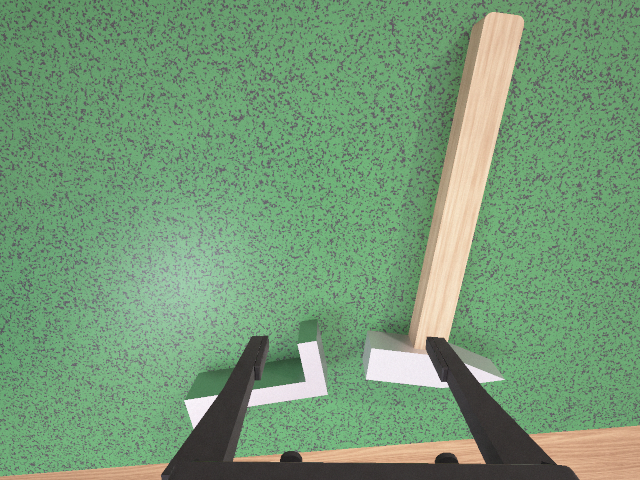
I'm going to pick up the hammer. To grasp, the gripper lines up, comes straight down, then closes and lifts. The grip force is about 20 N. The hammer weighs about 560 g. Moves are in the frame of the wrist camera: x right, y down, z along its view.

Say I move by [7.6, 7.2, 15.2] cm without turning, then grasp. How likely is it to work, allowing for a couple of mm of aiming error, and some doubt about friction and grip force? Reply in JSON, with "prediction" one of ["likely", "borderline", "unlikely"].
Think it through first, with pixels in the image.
Open fingertips: [384, 378] and [464, 379]
Their height above the table: 0.9 cm
Way in: clear.
Between the pads: nothing. They close 0.2 cm to the side of it.
Answer: {"prediction": "unlikely"}
